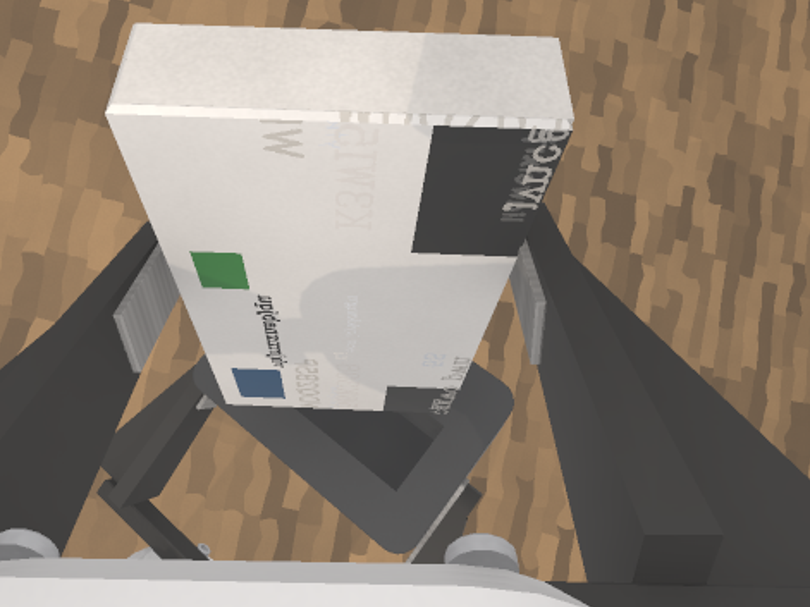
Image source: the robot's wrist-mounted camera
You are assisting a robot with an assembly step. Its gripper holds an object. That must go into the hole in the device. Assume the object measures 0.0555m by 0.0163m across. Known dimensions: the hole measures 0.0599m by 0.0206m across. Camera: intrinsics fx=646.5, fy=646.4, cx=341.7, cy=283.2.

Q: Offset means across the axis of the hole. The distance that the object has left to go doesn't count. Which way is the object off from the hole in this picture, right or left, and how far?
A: Right, 3.2 mm

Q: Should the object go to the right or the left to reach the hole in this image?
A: The left

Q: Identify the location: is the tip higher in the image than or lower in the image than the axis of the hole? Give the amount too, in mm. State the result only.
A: higher, 0.1 mm

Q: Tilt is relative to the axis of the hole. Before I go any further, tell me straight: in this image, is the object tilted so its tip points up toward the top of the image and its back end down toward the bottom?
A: No

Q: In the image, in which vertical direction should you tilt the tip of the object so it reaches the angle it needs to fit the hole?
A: Up

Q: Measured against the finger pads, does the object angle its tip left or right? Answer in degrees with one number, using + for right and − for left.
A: -7.1

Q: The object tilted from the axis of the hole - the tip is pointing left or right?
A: left

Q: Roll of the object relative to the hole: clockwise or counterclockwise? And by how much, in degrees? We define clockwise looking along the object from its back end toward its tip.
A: counterclockwise, 37.2 degrees

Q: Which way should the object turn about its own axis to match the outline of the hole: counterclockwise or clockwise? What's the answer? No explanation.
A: clockwise
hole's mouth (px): [331, 388]
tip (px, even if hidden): [338, 379]
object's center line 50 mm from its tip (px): [339, 279]
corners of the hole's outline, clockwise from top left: [274, 297], [444, 426], [396, 491], [226, 352]
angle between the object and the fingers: 64.5 degrees
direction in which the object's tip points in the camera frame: [-0.01, 0.51, 0.86]
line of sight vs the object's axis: 22.3 degrees

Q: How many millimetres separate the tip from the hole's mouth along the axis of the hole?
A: Hard to tell from nearly end-on: probably 0 to 14 mm. A side view would settle it.
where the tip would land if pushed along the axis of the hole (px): [342, 387]
